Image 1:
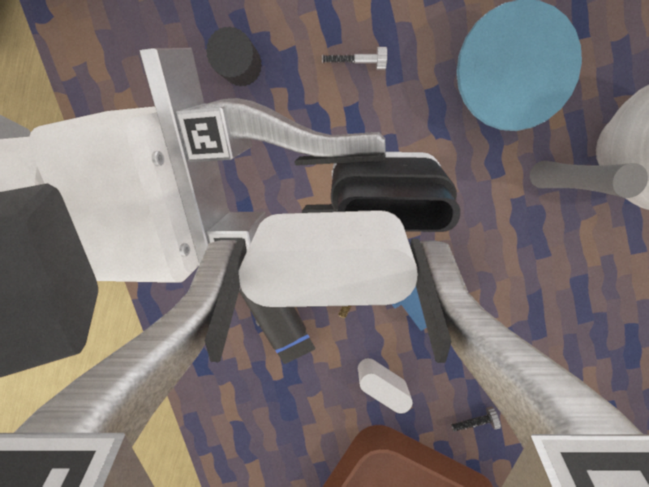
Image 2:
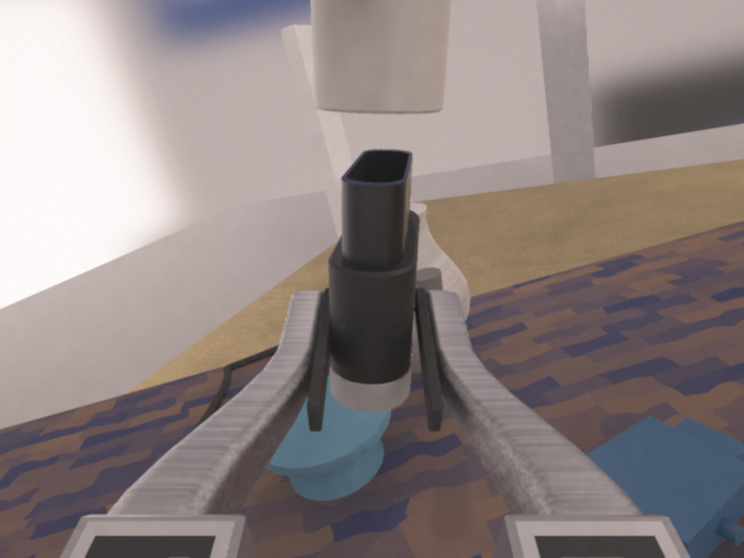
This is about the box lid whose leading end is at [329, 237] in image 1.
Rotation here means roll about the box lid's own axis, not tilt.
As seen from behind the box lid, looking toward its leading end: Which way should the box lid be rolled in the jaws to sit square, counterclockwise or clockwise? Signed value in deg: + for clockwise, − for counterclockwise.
3

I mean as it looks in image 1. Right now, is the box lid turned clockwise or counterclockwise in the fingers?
counterclockwise
